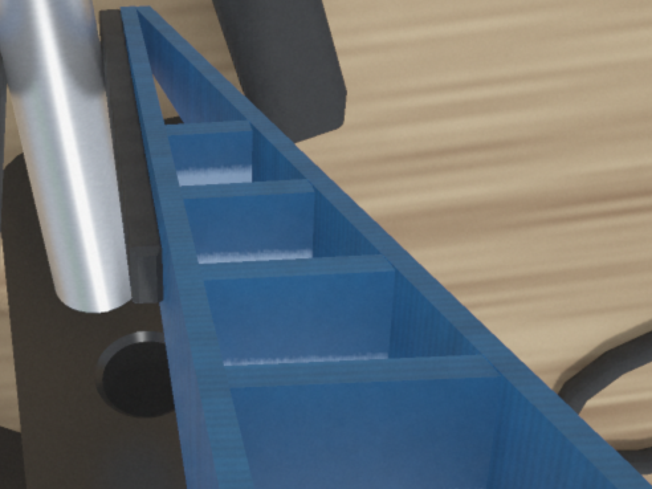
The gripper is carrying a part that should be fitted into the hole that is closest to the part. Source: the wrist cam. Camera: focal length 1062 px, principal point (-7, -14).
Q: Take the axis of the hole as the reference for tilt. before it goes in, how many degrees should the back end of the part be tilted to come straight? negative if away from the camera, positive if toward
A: +4°
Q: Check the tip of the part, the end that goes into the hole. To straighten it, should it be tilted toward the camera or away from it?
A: Away from it
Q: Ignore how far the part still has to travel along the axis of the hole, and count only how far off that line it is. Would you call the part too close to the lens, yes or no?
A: Yes
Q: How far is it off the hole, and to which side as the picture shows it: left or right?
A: 3.4 mm to the left
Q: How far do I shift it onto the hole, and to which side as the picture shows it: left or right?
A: 3.4 mm to the right
